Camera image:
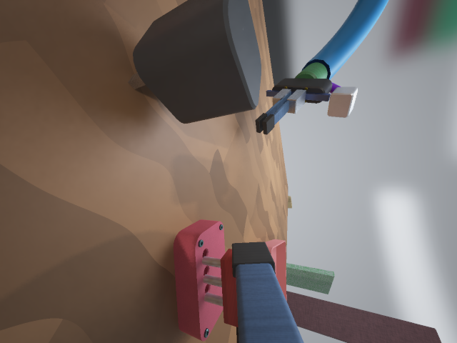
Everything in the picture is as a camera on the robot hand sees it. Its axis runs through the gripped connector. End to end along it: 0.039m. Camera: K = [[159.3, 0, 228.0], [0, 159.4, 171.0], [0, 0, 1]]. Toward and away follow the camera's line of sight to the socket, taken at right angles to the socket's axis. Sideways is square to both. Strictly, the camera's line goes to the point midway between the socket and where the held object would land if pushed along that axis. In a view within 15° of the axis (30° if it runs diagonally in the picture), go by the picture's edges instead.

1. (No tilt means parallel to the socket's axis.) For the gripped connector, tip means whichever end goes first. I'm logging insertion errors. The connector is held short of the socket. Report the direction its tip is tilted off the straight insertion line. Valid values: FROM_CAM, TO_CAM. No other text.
TO_CAM

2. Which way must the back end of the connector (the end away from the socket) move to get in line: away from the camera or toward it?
Toward it

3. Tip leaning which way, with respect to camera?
Toward the camera.

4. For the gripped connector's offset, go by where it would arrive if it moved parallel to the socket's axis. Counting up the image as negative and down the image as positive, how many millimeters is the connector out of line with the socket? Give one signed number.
+4.1 mm

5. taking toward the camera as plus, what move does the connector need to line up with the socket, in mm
-2.8 mm

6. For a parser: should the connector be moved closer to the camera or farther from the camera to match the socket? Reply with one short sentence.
It should be moved farther from the camera.
